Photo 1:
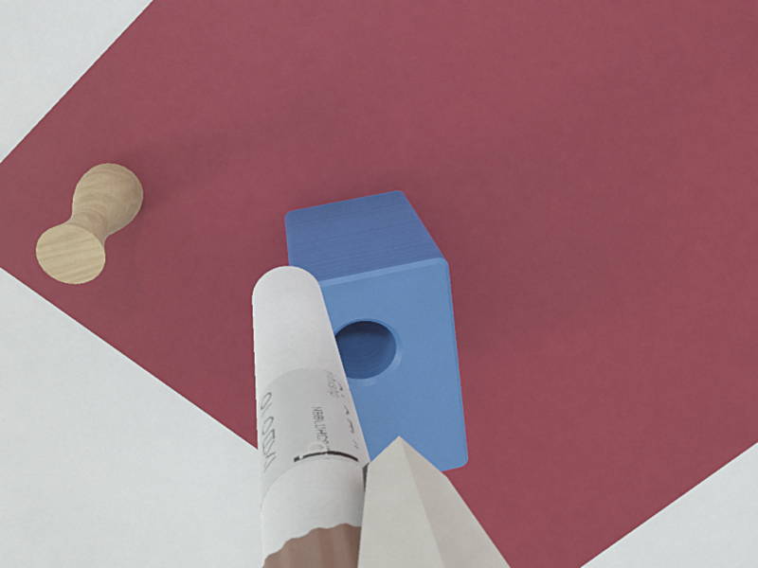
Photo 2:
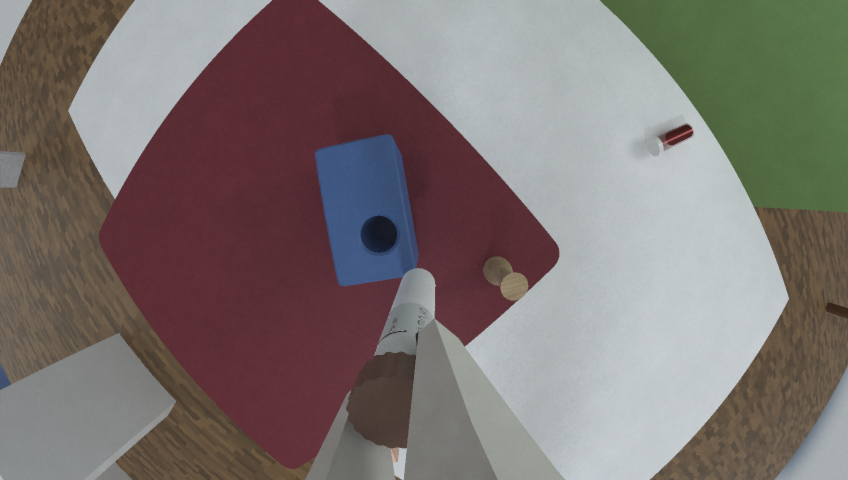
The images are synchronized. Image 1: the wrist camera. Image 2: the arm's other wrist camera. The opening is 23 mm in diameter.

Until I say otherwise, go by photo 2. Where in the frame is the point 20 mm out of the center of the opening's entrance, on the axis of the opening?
(373, 237)
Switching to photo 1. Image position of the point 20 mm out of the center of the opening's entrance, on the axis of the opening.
(372, 388)
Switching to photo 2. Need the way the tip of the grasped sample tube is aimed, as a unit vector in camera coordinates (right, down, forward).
[0.04, -0.16, 0.99]
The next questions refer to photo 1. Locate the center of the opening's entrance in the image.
(363, 353)
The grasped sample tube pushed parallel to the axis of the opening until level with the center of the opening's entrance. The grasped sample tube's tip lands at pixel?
(285, 280)
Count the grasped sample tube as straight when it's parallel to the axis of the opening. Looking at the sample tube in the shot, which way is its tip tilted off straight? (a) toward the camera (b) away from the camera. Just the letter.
b
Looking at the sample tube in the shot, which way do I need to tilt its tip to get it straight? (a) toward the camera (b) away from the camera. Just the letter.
a
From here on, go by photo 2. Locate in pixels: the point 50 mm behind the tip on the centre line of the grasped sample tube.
(412, 316)
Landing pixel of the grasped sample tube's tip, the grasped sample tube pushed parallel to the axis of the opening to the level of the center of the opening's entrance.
(418, 280)
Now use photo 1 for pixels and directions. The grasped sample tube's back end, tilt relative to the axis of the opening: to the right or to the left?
Right
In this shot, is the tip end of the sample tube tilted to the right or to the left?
It's tilted to the left.
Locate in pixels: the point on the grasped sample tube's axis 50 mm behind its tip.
(301, 386)
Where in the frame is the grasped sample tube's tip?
(287, 296)
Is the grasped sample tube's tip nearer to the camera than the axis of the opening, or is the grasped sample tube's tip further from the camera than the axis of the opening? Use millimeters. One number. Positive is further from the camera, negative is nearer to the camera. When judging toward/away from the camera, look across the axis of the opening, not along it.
-31.6
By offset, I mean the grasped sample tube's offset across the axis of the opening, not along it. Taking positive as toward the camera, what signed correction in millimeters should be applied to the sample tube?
-31.6 mm
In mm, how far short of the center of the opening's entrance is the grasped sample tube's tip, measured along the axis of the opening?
11.0 mm
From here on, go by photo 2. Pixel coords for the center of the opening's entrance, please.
(378, 234)
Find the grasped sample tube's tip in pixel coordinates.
(418, 284)
